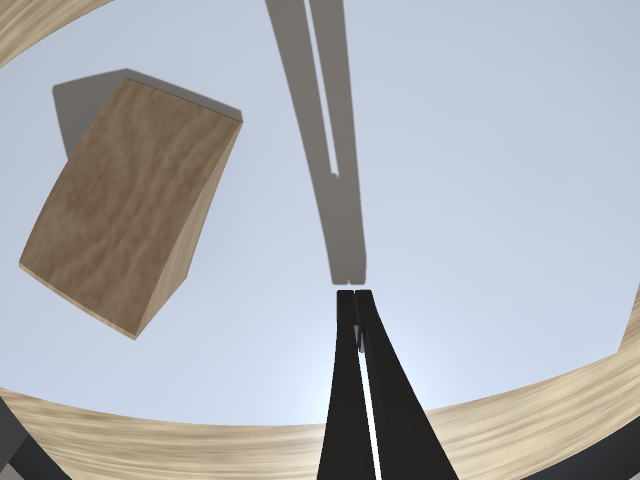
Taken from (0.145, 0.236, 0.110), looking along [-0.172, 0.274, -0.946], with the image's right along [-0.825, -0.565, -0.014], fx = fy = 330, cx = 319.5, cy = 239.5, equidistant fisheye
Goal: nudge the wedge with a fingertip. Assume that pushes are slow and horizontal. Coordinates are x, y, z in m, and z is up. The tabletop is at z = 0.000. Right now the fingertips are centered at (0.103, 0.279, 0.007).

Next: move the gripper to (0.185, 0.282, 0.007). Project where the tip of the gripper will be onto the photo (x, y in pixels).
(153, 185)

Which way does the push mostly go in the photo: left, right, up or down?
left

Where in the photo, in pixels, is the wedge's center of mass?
(126, 212)

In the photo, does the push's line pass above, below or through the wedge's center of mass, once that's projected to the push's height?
Above it

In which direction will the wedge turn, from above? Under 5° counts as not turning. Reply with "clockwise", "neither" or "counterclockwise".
counterclockwise
